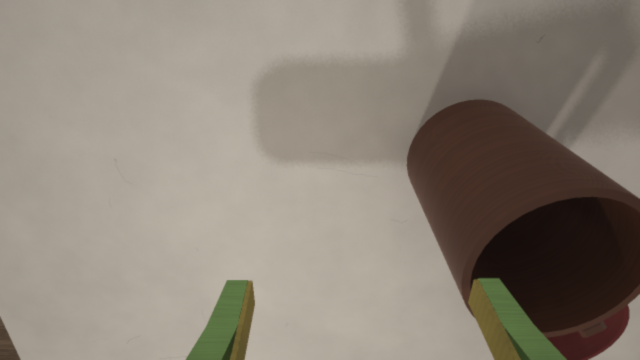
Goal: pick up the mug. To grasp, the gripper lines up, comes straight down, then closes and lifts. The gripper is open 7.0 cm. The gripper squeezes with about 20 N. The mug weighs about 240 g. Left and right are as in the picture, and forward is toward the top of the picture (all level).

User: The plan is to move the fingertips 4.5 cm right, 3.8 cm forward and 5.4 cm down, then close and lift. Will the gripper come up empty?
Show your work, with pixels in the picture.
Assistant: Open fingertips: (378, 122) and (552, 121)
Their height above the table: 7.3 cm
Way in: clear.
Between the pads: nothing. They close 0.7 cm to the side of it.
Answer: Yes.

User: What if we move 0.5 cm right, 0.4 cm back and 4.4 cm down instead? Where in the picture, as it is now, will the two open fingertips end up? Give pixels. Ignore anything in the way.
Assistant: (282, 222) and (445, 222)

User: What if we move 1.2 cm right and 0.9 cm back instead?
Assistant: (293, 312) and (501, 310)

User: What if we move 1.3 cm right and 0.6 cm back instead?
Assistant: (296, 306) and (507, 304)

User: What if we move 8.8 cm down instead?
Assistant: (278, 168) and (411, 168)

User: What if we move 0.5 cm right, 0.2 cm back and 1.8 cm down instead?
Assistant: (274, 260) and (464, 259)
